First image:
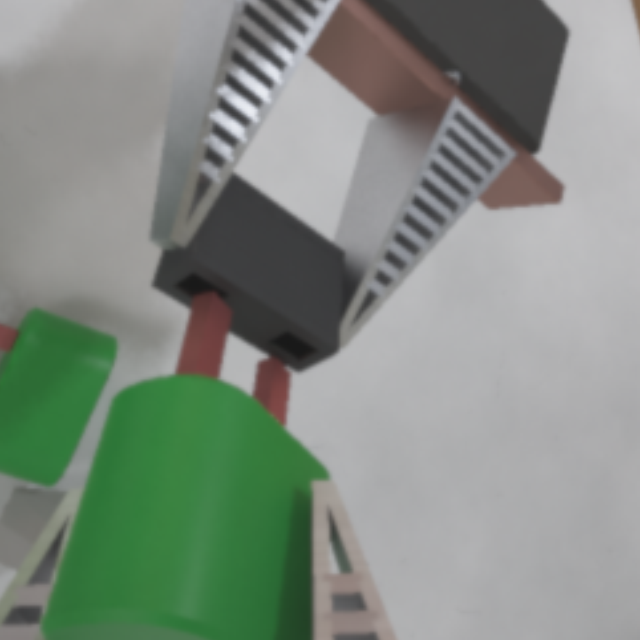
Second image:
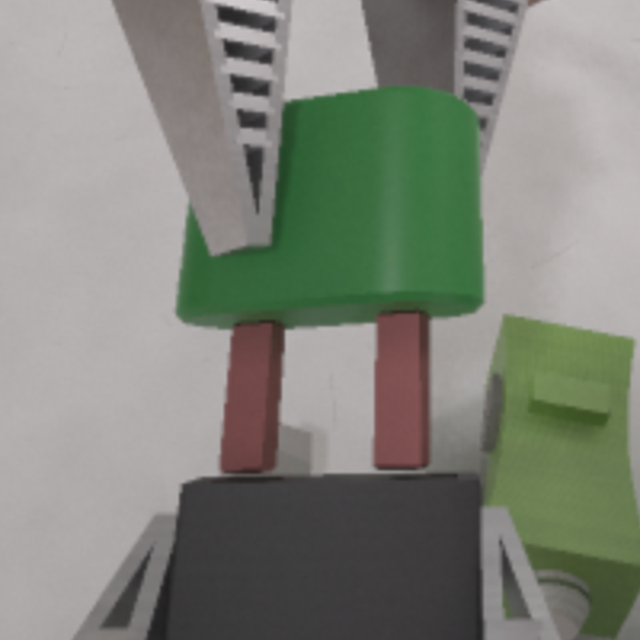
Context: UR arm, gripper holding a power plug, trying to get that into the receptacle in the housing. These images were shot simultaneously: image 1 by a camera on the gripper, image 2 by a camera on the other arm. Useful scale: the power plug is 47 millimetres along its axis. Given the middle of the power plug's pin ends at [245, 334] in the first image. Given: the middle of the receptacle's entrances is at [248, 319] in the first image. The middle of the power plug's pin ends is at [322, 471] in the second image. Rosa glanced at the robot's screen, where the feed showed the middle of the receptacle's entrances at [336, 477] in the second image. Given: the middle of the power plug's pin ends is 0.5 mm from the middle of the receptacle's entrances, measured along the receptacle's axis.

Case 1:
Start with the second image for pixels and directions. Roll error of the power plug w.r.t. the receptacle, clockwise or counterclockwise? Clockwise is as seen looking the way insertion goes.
Clockwise
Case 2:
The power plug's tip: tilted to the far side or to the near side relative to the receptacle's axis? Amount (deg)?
Near side, 1.2 degrees
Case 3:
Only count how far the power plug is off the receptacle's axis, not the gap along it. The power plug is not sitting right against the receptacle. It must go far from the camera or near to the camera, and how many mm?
Near to the camera, by 3.4 mm.
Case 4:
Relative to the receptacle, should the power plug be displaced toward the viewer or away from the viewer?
Toward the viewer
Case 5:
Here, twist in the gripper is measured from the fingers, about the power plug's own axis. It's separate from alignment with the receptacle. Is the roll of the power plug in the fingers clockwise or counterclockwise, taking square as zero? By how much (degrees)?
Counterclockwise, 28.1 degrees
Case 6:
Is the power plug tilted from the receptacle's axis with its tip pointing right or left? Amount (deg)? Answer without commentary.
Right, 1.1 degrees
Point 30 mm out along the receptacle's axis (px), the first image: [215, 502]
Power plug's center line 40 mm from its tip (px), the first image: [199, 602]
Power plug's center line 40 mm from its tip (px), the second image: [336, 168]
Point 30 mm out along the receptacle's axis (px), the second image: [350, 234]
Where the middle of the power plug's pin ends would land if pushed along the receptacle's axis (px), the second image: [322, 475]
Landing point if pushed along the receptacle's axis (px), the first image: [246, 332]
